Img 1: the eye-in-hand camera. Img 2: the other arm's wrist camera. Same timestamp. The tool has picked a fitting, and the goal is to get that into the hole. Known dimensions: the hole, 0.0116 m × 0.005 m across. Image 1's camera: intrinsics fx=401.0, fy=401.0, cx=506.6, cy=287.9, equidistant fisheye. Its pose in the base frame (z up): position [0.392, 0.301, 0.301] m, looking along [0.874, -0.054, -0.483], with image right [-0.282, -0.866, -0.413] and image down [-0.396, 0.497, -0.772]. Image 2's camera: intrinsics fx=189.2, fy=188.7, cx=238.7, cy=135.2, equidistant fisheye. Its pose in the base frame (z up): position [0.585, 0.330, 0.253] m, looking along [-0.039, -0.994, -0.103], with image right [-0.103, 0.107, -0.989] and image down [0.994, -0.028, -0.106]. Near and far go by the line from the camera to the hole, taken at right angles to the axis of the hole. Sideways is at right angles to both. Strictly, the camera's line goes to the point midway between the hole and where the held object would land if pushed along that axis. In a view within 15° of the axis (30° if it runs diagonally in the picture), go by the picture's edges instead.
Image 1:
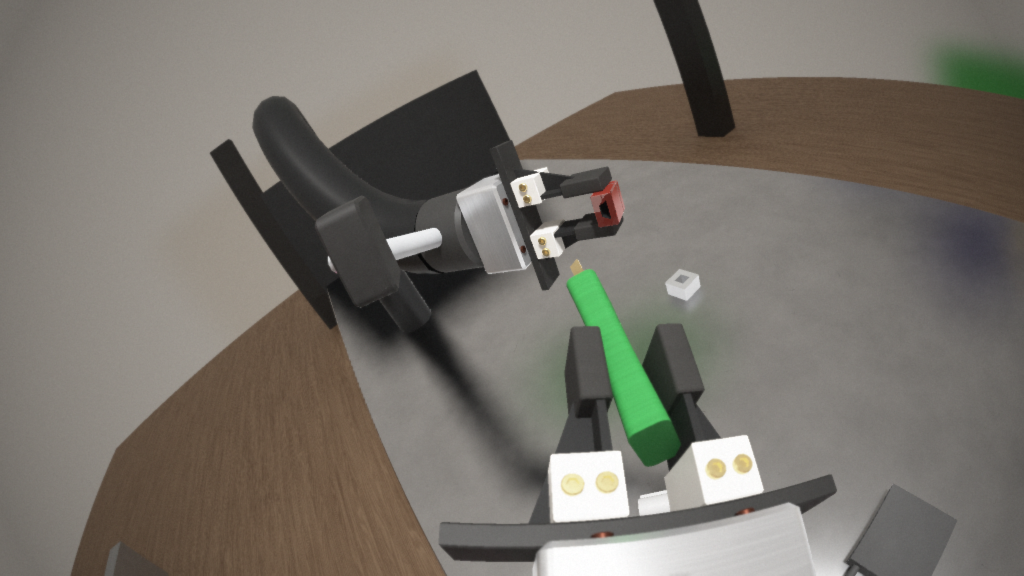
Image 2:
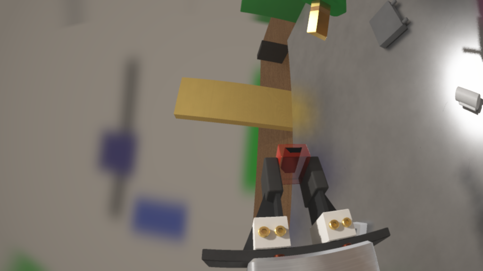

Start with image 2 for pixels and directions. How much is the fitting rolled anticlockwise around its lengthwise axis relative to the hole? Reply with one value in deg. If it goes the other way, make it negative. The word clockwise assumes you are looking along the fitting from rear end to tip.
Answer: 8
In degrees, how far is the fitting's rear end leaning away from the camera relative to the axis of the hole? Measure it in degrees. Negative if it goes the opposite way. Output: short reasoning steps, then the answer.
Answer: If it were straight, the fitting would be seen about 85° from end-on
It's seen about 115° from end-on
Its rear end leans 115 - 85 = 30° further from the camera, so its tip points nearer to the camera
Final answer: 30
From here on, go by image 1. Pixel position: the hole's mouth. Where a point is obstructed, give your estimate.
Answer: (604,210)
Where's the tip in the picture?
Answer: (577,269)
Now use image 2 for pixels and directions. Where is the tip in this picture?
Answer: (318,35)
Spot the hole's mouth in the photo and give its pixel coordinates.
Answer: (294,150)
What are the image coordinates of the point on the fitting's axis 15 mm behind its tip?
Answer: (322,9)
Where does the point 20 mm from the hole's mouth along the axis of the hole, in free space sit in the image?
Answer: (300,123)
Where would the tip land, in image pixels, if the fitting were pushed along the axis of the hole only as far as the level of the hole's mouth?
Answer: (297,150)
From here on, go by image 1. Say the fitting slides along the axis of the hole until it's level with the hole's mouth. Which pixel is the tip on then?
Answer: (605,213)
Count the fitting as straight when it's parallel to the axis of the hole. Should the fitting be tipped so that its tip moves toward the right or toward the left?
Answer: Its tip should move toward the right.
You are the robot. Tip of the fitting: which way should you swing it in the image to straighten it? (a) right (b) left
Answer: a
